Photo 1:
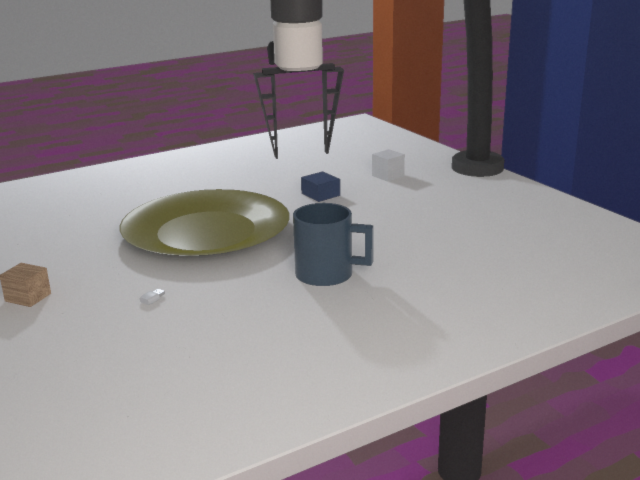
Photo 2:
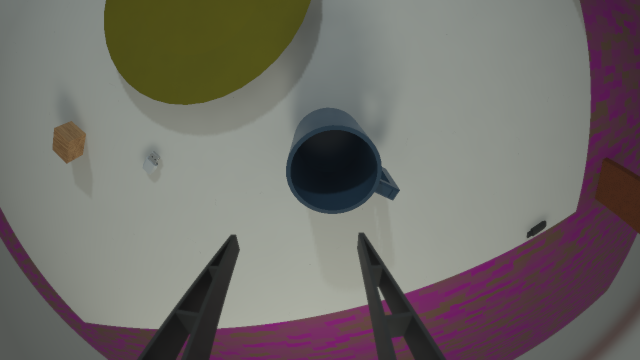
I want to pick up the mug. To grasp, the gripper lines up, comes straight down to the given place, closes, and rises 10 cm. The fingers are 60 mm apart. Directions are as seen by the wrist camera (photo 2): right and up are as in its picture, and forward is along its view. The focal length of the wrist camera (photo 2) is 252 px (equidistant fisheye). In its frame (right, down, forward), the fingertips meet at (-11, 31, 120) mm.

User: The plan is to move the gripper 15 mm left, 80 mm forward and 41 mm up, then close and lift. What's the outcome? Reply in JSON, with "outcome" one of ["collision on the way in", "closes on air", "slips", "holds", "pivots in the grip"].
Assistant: {"outcome": "holds"}
